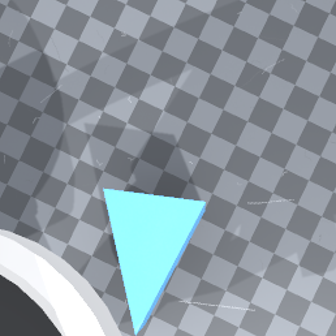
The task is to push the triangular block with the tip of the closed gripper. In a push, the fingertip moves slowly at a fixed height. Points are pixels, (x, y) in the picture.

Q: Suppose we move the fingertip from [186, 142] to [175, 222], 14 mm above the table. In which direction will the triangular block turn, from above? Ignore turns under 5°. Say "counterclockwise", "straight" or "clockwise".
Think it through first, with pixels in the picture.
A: In the picture, it goes mostly down.
The center of mass is at [152, 243].
The push's line passes right of the center of mass.
Pushing down, right of the center of mass, turns it clockwise.
Answer: clockwise
